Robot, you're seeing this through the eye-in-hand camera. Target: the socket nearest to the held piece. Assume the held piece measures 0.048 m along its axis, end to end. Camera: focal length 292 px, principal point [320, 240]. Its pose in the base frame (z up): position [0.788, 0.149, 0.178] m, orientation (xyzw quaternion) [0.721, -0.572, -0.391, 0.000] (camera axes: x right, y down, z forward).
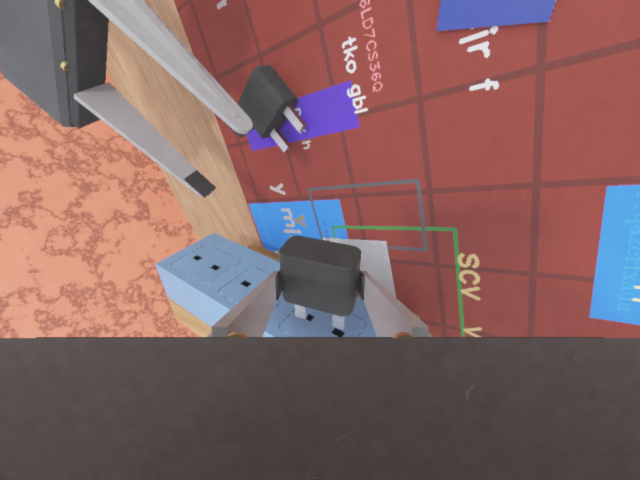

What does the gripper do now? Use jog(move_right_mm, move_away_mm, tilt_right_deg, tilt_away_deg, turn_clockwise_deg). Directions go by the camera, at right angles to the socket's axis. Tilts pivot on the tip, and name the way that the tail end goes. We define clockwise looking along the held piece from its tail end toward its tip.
jog(1.6, 8.9, 0, 0, 15)
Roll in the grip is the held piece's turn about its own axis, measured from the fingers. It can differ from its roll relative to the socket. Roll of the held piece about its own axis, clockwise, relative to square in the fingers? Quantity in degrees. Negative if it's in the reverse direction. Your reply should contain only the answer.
19
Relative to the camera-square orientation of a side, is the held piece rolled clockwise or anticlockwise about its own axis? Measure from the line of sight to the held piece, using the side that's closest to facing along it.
Clockwise
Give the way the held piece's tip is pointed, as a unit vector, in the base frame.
[-1.00, -0.05, 0.00]
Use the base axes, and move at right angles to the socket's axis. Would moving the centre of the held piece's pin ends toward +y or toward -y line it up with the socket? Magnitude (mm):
+y, 4 mm
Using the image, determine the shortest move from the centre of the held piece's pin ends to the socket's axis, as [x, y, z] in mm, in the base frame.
[-0.2, 3.6, -8.3]
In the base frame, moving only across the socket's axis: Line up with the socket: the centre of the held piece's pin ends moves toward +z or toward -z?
-z
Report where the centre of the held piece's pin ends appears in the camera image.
[320, 320]
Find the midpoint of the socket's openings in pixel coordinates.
[322, 324]
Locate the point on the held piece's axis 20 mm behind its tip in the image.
[320, 294]
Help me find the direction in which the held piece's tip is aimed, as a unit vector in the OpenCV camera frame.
[0.00, 0.84, 0.54]
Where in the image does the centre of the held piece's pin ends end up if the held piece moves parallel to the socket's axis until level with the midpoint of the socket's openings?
[320, 336]
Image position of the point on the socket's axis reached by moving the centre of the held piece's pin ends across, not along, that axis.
[322, 309]
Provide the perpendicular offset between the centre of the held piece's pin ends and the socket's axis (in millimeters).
9 mm
